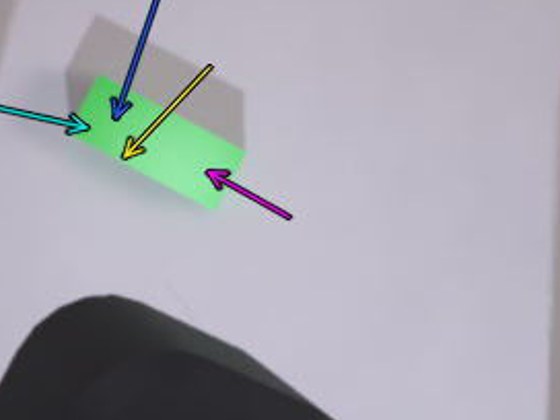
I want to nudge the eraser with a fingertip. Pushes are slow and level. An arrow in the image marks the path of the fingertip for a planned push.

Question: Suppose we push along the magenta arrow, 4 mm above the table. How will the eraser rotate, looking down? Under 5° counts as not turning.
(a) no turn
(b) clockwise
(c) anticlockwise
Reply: a
